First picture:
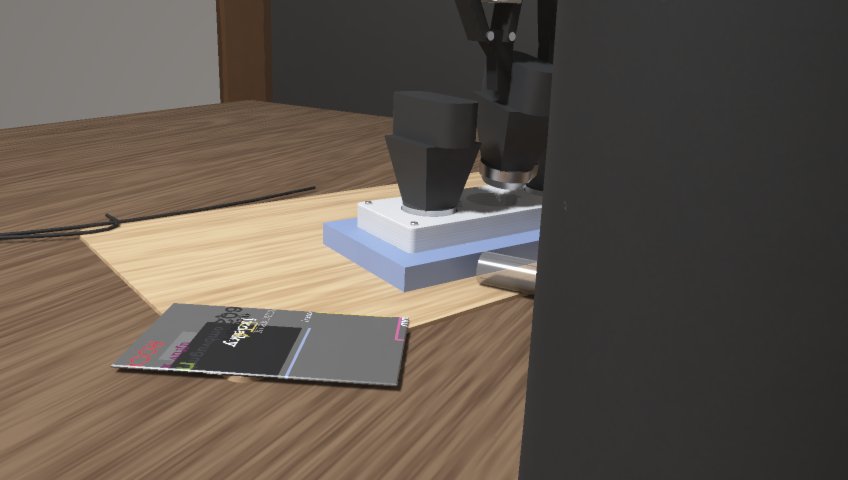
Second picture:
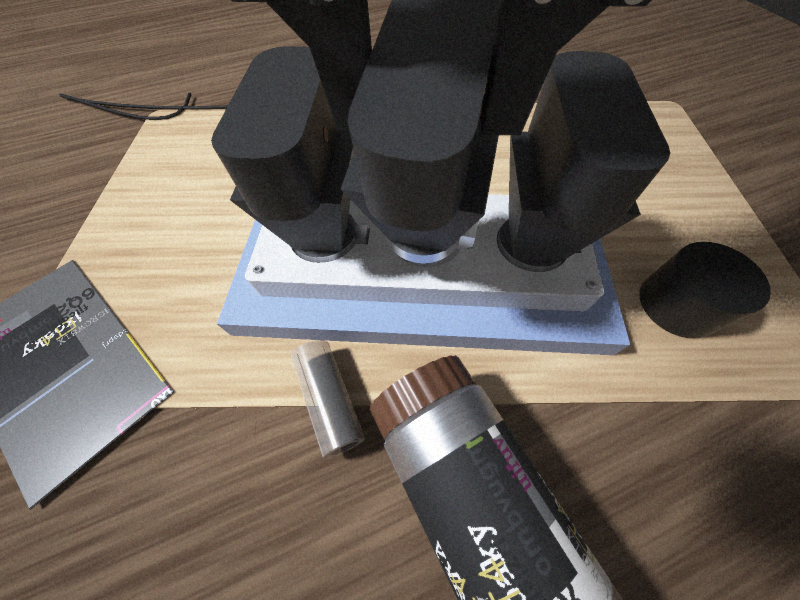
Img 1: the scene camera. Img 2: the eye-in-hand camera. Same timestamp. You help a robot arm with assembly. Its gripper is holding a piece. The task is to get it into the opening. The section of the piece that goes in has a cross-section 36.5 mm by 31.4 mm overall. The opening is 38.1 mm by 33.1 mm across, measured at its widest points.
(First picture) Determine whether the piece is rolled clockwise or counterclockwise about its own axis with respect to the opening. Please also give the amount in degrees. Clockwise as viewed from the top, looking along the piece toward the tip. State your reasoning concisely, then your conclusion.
Across its tip, its midline runs from [482, 182] to [522, 181]
Matched to the opening, that would run from [484, 184] to [520, 179]
So it's rolled about 10° clockwise
So: clockwise, 10°
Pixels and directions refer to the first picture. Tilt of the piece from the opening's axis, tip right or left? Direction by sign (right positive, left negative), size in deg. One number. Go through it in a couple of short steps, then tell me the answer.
Tip at [502, 182]
50 mm back along its center line: [518, 100]
If it were straight, that would be at [509, 98]
The difference has a component of 9.1 px right
At about 1.74 px/mm, that's 9.1 / 1.74 = 5.2 mm
Its top leans asin(5.2 / 50) = 6° that way, so its tip points left
So: -6
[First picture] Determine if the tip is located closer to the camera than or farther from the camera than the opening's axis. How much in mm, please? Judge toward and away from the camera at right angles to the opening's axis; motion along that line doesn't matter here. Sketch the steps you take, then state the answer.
The first picture: tip at [502, 182], opening at [492, 199]
The second picture: tip at [422, 235], opening at [427, 238]
Let g be the gap along the axis, d the offset away from the first picture's camera, and s the offset to the right in the first picture
s ≈ 5.0 mm
In the first picture it looks 10.9 mm out along the axis: 0.97 g + 0.25 d = 10.9
In the second picture it looks -1.8 mm across the axis (right is positive): 0.66 d + 0.75 s = -1.8
Solving: g = 13.4 mm, d = -8.4 mm
So: closer, 8.4 mm
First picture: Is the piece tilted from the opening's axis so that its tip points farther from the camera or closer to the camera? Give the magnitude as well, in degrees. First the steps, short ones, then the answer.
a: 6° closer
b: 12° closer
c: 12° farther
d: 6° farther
If it were straight, the piece would be seen about 77° from end-on
It's seen about 71° from end-on
Its top leans 77 - 71 = 6° closer to the camera, so its tip points farther from the camera
So: d
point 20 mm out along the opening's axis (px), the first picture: [495, 167]
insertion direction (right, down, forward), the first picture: [-0.04, 0.95, 0.31]
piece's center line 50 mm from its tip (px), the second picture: [427, 139]
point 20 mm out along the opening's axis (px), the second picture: [429, 207]
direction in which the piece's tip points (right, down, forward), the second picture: [0.02, 0.33, 0.94]
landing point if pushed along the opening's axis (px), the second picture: [422, 254]
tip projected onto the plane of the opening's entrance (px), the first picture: [500, 203]
